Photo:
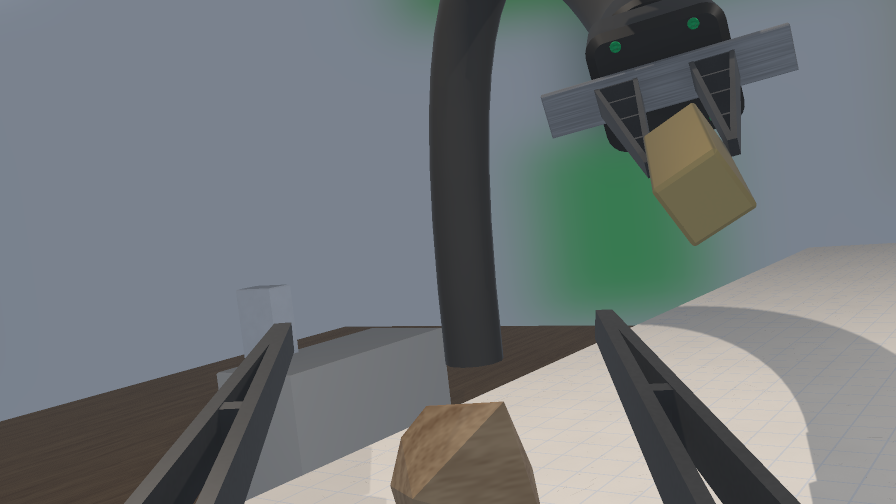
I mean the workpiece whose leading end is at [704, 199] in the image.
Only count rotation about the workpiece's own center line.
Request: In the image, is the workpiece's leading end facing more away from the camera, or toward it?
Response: toward

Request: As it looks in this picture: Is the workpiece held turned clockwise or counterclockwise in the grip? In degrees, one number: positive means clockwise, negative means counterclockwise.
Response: -21.2
